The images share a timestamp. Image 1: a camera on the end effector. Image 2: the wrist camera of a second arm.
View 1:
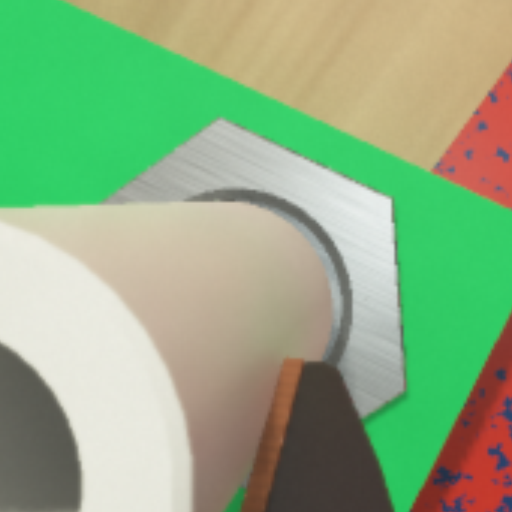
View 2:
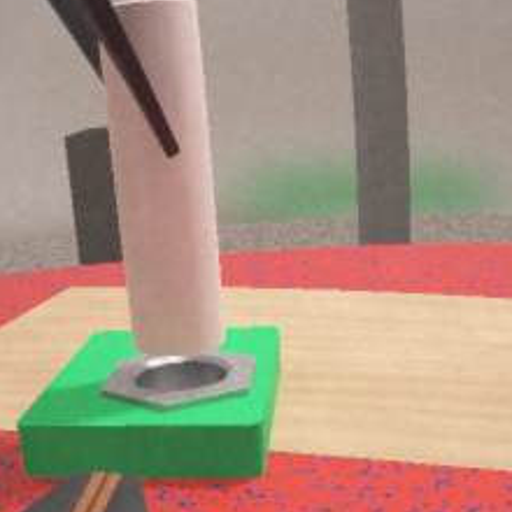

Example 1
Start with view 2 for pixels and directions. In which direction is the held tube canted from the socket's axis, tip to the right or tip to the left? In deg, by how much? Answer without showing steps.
0°
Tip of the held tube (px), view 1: [223, 310]
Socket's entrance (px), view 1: [234, 306]
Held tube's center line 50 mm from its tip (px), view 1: [159, 346]
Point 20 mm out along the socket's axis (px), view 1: [216, 317]
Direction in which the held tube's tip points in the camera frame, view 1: [0.16, -0.10, 0.98]
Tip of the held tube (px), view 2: [179, 341]
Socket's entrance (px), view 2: [180, 371]
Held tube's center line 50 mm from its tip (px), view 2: [166, 209]
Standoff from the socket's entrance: 12.1 mm
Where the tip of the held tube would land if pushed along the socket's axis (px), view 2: [181, 371]
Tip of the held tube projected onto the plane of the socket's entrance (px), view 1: [234, 303]
